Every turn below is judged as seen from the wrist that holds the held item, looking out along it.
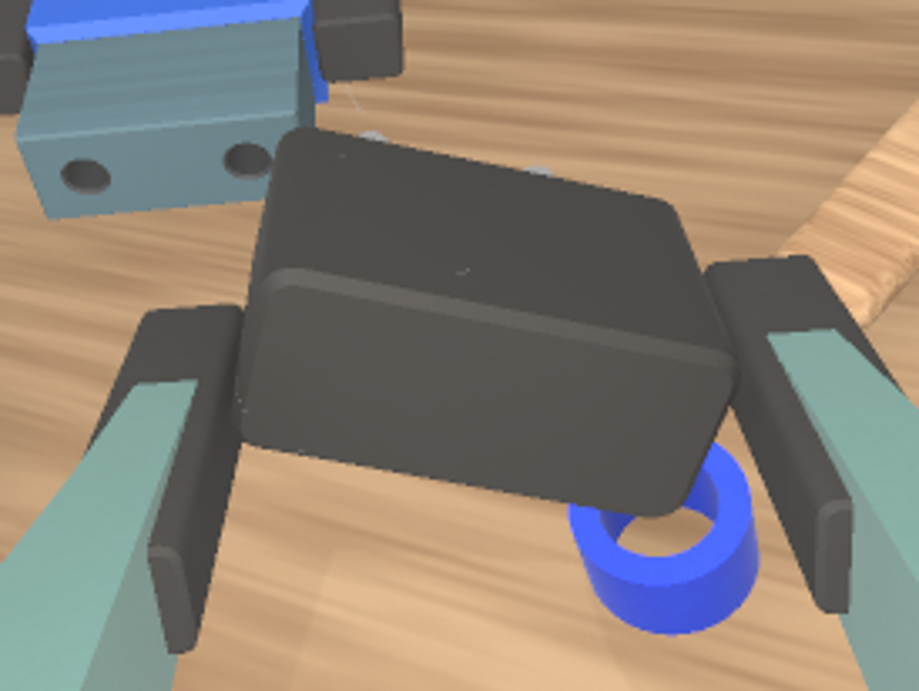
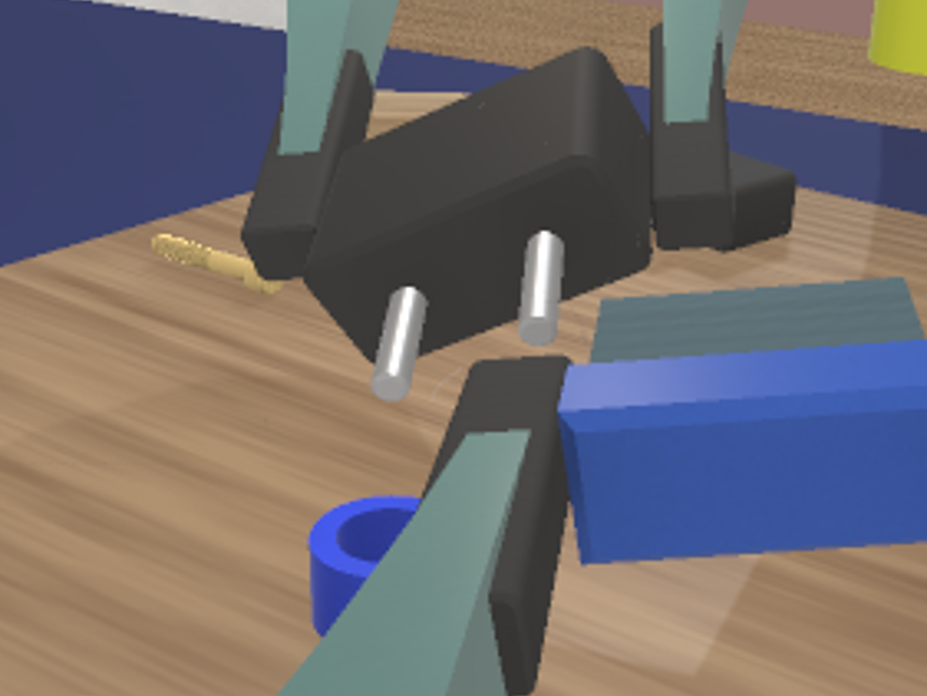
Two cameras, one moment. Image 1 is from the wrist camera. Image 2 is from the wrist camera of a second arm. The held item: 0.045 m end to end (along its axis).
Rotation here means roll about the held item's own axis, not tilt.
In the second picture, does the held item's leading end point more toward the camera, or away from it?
toward
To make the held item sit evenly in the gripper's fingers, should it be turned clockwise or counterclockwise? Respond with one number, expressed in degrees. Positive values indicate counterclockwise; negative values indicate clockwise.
19
